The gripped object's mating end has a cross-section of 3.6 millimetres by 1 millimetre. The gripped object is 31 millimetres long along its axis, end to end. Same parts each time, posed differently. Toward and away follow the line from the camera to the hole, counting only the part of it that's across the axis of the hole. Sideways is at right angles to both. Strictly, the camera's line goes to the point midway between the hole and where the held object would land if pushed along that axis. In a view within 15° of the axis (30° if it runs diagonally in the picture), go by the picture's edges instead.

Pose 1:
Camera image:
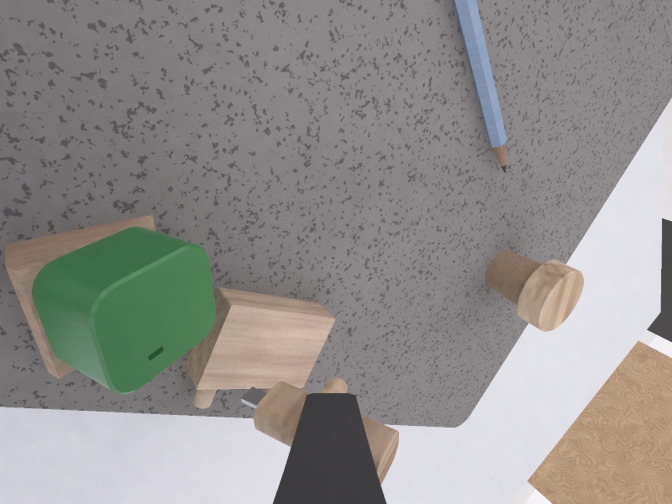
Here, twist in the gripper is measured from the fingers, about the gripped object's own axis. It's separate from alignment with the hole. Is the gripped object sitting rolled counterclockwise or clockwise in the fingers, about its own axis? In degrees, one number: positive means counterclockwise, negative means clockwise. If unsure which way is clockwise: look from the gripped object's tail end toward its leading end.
0
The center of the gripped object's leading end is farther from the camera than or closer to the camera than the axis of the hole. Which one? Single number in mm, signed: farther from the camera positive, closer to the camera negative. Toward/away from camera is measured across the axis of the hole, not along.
-1.8
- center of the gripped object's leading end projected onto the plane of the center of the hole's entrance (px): (153, 347)
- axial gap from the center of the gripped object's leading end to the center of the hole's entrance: 27.3 mm

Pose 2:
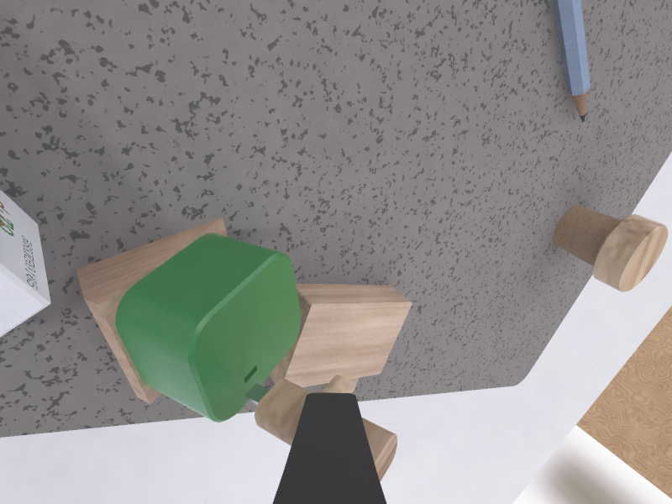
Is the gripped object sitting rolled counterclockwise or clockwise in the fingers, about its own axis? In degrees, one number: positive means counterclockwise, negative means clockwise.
5
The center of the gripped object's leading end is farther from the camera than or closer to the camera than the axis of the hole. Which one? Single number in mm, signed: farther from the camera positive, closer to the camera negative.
-1.7
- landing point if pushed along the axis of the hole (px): (240, 385)
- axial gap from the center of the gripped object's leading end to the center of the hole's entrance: 2.8 mm

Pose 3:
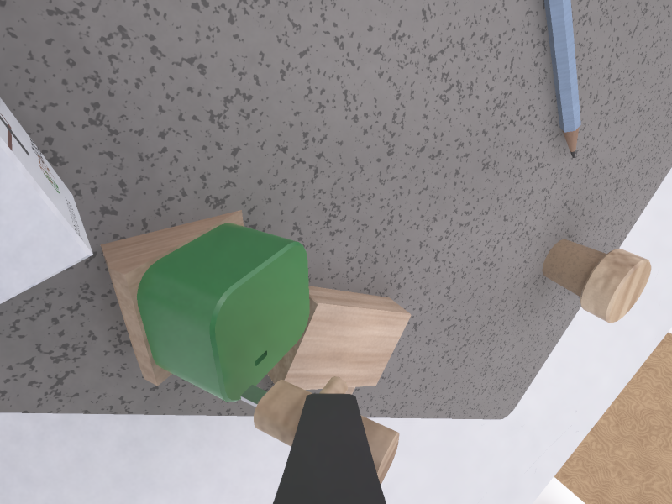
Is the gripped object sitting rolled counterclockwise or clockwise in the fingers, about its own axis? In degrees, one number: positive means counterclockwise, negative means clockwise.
0
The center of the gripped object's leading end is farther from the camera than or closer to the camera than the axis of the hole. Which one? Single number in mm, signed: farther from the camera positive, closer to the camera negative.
-4.6
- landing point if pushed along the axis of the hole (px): (235, 386)
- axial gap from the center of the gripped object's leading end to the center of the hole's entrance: 3.0 mm

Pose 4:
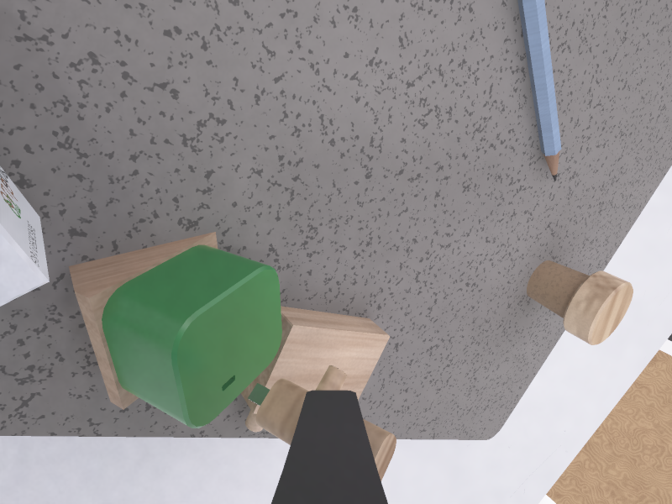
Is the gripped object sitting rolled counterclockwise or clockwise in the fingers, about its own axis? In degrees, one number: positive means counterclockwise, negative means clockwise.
29
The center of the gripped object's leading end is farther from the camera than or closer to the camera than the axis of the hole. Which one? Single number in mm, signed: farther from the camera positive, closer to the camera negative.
-1.4
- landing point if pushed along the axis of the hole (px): (227, 378)
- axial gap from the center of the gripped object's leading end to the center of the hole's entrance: 7.1 mm

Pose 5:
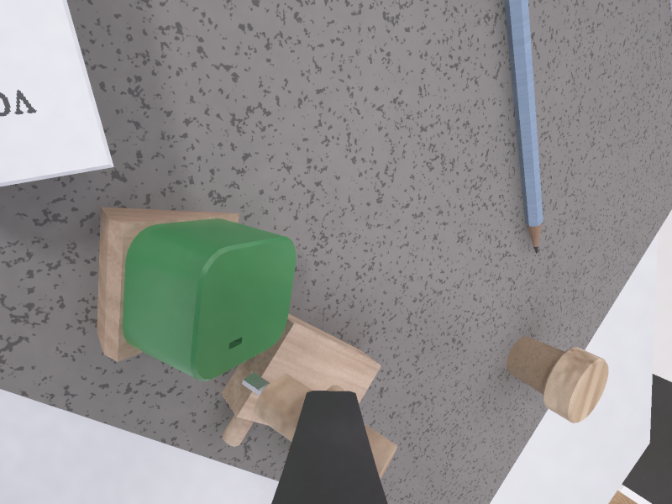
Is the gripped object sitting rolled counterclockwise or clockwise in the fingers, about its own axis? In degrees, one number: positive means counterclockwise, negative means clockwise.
-17
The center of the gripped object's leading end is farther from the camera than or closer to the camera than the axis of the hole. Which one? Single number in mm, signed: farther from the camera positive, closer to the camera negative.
-1.4
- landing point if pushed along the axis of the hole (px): (220, 364)
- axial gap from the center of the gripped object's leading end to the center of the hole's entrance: 7.2 mm

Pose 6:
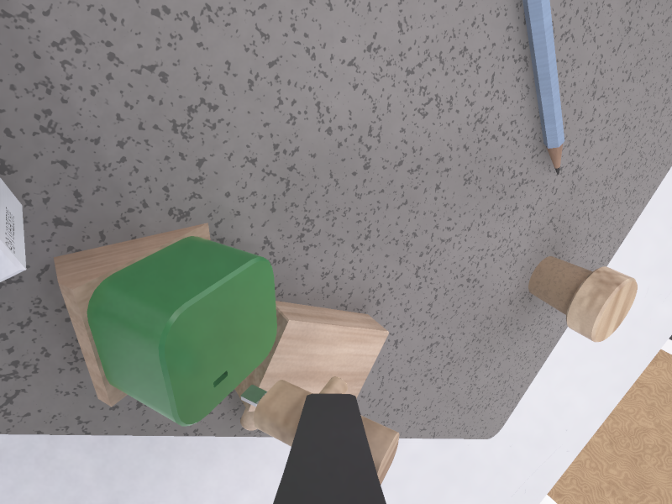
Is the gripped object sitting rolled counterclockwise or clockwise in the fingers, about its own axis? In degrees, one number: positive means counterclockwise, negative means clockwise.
0
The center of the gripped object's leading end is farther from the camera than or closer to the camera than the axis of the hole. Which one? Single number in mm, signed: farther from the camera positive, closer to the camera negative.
0.0
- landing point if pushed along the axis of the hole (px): (220, 379)
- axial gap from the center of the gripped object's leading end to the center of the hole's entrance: 6.8 mm

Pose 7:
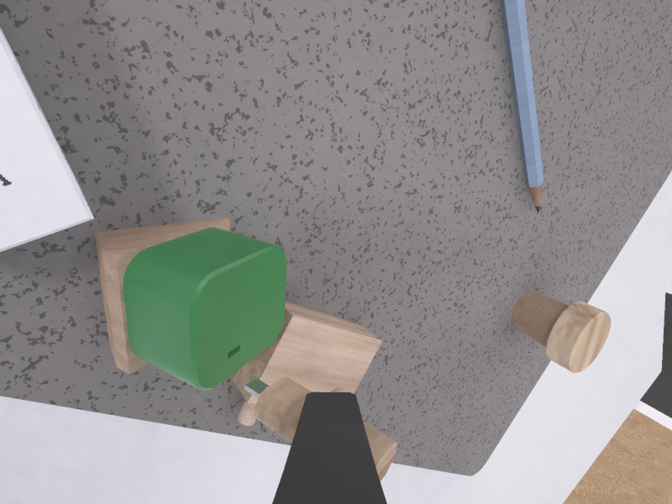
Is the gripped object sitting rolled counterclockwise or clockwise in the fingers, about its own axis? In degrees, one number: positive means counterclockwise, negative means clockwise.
-16
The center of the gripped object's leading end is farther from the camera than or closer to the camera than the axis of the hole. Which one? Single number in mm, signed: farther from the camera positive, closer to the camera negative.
-5.7
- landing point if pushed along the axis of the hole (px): (211, 364)
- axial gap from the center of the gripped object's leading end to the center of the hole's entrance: 10.7 mm

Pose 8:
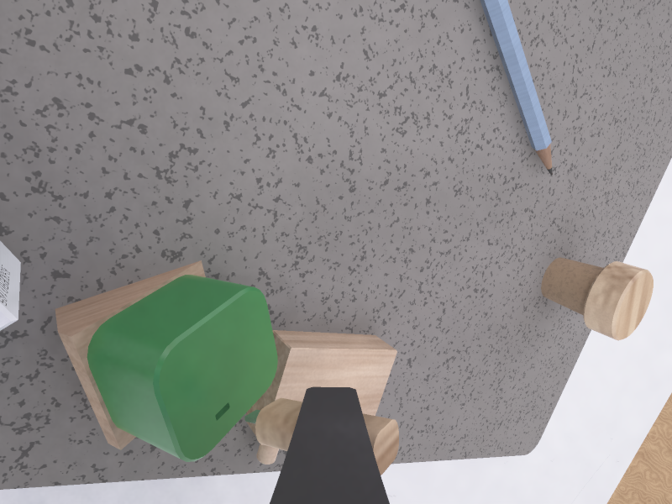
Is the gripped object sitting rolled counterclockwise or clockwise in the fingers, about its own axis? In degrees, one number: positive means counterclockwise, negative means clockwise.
-20
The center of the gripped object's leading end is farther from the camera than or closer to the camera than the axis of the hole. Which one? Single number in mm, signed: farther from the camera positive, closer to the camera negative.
0.9
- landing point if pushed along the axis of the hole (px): (227, 406)
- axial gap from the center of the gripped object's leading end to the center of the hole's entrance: 6.3 mm
